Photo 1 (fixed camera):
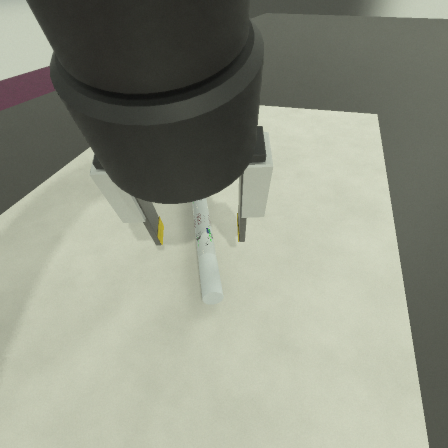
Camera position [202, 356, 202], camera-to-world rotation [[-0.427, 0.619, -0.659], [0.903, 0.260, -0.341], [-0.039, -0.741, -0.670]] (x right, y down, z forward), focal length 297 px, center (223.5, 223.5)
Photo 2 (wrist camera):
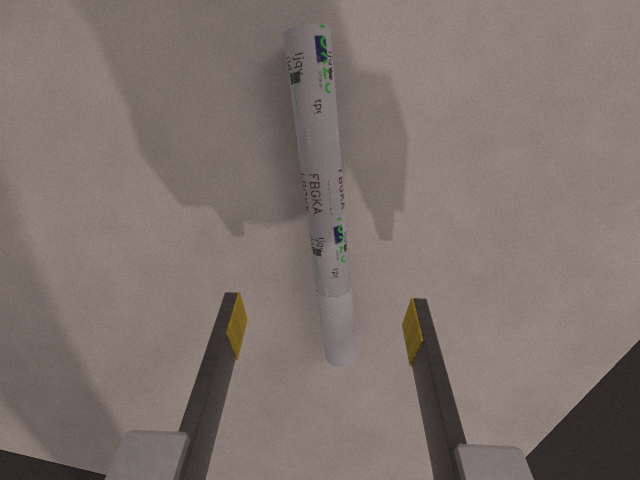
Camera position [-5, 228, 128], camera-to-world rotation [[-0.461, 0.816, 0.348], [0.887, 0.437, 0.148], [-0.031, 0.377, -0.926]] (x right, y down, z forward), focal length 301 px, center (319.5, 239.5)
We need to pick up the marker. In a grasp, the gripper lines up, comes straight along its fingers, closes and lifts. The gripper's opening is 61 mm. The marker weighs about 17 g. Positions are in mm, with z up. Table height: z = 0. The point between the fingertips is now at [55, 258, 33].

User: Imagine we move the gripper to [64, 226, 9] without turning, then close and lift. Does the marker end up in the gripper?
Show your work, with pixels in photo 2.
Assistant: Open fingertips: [184, 262] and [321, 266]
Their height above the table: 9 mm
Way in: a finger hits the marker at [331, 295].
Answer: No
